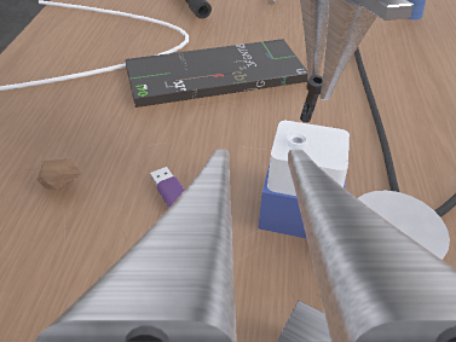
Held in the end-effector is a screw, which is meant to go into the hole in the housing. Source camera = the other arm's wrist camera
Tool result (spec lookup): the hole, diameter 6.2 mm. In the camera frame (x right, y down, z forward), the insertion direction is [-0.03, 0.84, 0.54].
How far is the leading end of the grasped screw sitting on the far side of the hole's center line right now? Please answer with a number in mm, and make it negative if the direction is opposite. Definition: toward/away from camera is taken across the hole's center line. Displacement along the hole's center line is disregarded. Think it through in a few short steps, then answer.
Tip at (305, 119), hole at (297, 138)
Gap along the axis ≈ 12.4 mm
Pushed straight in, it lands at (302, 137)
Its miss has a component of 1.5 px farther from the camera
Scale that way ≈ 1.02 px/mm
Offset = 1.5 / 1.02 = 1.5 mm
Answer: 1.5
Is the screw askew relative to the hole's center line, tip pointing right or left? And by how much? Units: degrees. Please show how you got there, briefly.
Tip at (305, 119)
20 mm back along its center line: (313, 92)
If it were straight, that would be at (309, 87)
The difference has a component of 4.5 px right
At about 1.95 px/mm, that's 4.5 / 1.95 = 2.3 mm
Its tail end leans asin(2.3 / 20) = 7° that way, so its tip points left
Answer: left, 7 degrees
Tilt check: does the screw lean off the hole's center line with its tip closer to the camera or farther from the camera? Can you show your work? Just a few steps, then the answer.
If it were straight, the screw would be seen about 57° from end-on
It's seen about 46° from end-on
Its tail end leans 57 - 46 = 11° closer to the camera, so its tip points farther from the camera
Answer: farther
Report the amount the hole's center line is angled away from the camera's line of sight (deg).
55 degrees
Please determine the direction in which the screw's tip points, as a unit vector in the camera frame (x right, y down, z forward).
[-0.10, 0.69, 0.72]
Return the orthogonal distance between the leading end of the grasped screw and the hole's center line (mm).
2.8 mm
